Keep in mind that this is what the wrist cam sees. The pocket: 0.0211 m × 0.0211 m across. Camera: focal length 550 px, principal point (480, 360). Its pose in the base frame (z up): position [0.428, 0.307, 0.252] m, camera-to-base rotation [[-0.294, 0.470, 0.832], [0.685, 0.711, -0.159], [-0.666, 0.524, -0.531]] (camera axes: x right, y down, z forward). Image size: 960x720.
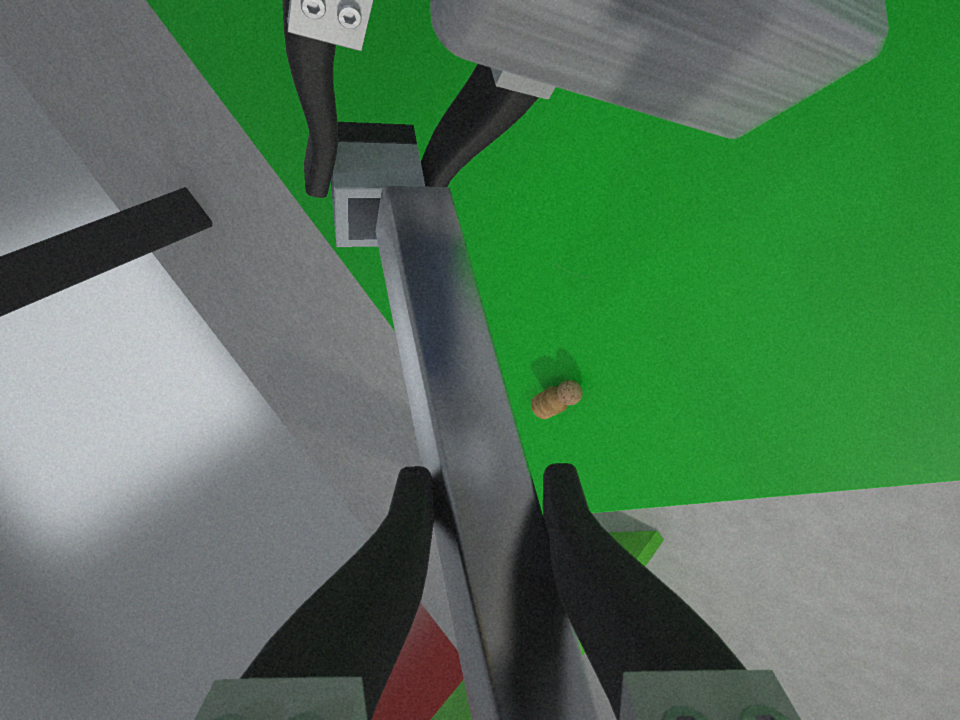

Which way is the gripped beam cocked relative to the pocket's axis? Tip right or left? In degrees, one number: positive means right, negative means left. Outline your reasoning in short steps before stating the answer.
Tip at (412, 211)
50 mm back along its center line: (447, 359)
If it were straight, that would be at (437, 361)
The difference has a component of 10.1 px right
At about 3.9 px/mm, that's 10.1 / 3.9 = 2.6 mm
Its rear end leans asin(2.6 / 50) = 3° that way, so its tip points left
Answer: -3
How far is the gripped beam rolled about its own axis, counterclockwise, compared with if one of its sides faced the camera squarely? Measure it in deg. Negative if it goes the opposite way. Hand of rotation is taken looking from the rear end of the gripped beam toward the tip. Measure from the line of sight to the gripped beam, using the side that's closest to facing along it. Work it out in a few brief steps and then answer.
Across its tip, its midline runs from (378, 211) to (444, 211)
Square to the camera, that would run from (379, 218) to (445, 204)
So it's rolled about 18° clockwise
Answer: -18
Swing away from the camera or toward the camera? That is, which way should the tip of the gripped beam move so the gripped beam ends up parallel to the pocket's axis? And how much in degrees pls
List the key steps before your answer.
If it were straight, the gripped beam would be seen about 48° from end-on
It's seen about 49° from end-on
Its rear end leans 49 - 48 = 1° away from the camera, so its tip points toward the camera
Answer: Away, 1°
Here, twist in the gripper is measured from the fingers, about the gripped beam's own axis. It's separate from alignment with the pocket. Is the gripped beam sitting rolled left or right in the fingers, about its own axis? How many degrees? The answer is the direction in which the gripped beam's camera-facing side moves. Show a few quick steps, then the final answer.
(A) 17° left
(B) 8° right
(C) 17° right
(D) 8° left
Across its tip, its midline runs from (378, 211) to (444, 211)
Square in the fingers, that would run from (378, 218) to (445, 204)
So it's rolled about 17° right
Answer: C
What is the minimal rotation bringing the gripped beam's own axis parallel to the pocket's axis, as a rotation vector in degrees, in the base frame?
[3, 0, 0]
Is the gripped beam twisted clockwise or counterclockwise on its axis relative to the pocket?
Clockwise
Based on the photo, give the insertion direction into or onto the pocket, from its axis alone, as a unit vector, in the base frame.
[0.00, -0.82, -0.57]
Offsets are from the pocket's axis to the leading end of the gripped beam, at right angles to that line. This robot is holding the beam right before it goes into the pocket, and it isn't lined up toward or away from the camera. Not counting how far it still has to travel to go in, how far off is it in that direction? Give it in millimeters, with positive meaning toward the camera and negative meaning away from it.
+25.0 mm
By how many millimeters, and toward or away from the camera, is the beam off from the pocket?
25.0 mm toward the camera.
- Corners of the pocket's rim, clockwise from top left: (347, 198), (411, 198), (406, 239), (348, 239)
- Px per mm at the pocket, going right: 2.9
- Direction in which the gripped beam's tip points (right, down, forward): [-0.23, -0.88, 0.42]
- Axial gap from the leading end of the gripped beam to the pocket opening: 20.4 mm
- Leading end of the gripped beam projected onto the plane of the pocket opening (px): (403, 161)
